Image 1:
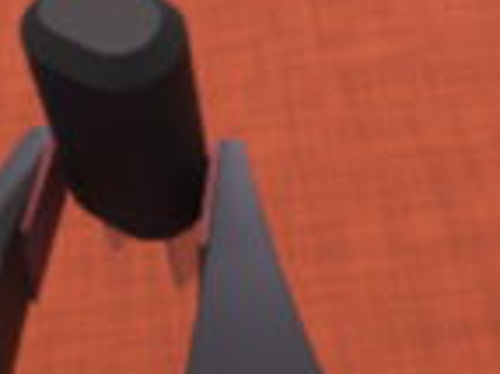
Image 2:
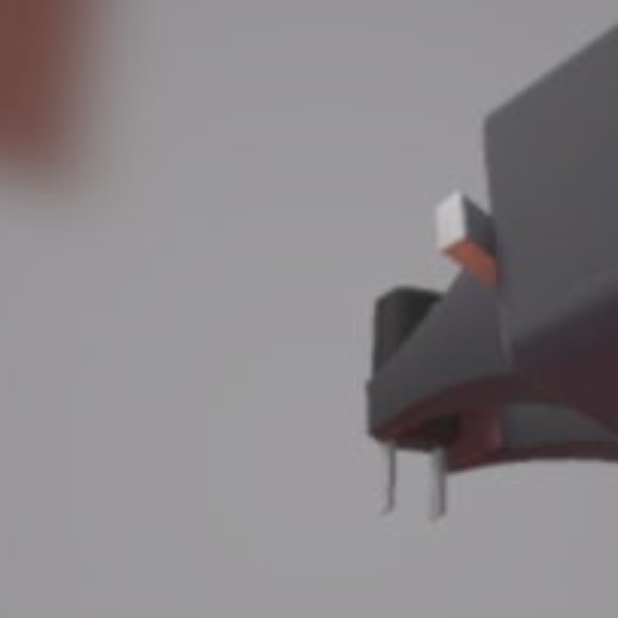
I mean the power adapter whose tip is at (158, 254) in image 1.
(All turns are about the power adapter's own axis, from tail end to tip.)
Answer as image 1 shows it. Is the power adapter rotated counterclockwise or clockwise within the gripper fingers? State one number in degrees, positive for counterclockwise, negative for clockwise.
-28
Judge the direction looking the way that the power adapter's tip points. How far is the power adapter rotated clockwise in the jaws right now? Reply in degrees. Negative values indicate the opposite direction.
28
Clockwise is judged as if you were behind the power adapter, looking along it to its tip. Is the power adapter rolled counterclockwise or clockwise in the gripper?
clockwise
